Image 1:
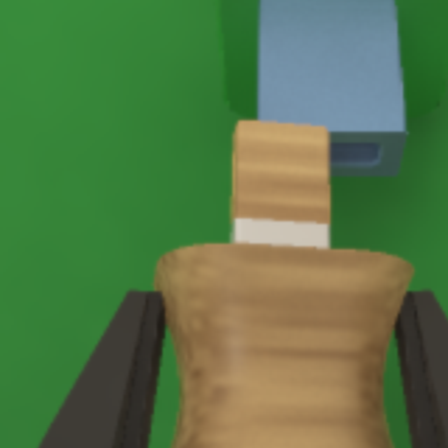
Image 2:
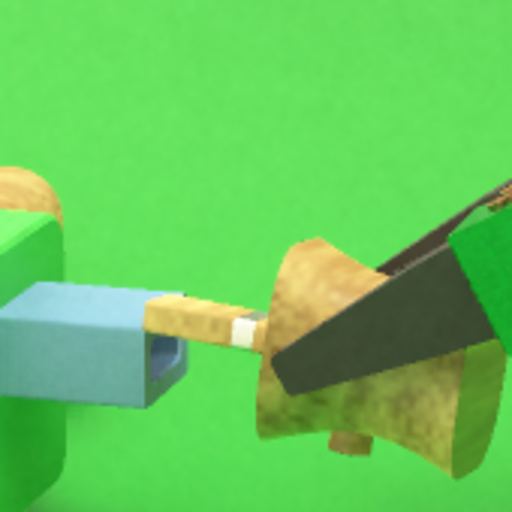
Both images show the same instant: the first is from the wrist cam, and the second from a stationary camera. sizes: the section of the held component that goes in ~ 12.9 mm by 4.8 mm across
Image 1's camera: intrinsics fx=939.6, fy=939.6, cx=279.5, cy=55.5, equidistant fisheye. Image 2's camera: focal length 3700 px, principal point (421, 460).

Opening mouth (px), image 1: (330, 155)
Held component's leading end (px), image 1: (281, 130)
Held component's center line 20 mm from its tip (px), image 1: (279, 266)
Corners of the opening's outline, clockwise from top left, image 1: (281, 144), (380, 144), (376, 165), (281, 165)
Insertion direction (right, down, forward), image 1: [0.00, -0.81, 0.59]
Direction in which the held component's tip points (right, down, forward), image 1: [0.01, -0.87, 0.50]
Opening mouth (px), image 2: (166, 350)
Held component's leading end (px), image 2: (155, 312)
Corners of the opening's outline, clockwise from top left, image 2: (151, 343), (180, 319), (180, 357), (152, 382)
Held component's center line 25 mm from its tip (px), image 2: (309, 342)
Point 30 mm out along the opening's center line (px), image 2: (349, 366)
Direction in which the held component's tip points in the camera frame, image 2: [-0.96, -0.19, 0.21]
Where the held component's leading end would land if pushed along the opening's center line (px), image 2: (151, 311)
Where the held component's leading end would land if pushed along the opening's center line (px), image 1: (281, 125)
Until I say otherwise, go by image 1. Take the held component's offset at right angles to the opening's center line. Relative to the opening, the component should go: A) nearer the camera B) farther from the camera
B
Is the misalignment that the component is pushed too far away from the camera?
No
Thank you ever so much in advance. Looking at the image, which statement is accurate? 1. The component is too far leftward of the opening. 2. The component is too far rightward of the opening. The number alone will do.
1
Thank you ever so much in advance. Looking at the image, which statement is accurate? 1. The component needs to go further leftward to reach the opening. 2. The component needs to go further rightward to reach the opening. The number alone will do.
2
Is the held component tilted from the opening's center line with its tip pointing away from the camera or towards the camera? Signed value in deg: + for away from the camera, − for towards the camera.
-6
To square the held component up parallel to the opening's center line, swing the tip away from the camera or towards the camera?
Away
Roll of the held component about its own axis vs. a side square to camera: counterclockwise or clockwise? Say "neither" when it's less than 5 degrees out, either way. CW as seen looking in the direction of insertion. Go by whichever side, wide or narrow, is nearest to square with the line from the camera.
Clockwise
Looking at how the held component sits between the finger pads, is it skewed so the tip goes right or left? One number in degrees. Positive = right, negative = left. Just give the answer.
0
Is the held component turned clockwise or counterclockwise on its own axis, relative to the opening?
Clockwise
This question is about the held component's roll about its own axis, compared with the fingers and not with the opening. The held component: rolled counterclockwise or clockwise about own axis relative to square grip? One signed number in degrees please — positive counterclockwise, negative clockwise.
-10
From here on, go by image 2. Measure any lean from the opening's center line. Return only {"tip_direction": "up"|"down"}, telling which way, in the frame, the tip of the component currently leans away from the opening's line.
{"tip_direction": "up"}
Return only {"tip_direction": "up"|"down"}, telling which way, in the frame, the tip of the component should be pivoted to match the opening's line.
{"tip_direction": "down"}
